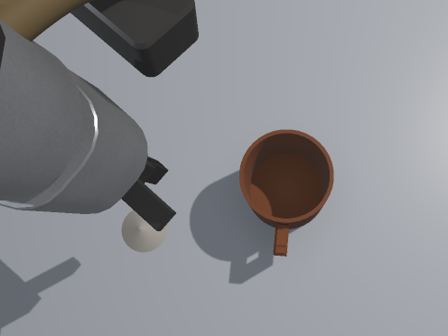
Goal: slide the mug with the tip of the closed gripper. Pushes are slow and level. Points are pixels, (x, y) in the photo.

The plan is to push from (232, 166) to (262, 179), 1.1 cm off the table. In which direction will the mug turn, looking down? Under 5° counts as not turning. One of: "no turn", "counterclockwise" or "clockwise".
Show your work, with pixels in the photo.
In the photo, it goes mostly right.
The center of mass is at (286, 190).
The push's line passes through the center of mass.
Pushing right, through the center of mass, slides it with almost no turn.
Answer: no turn
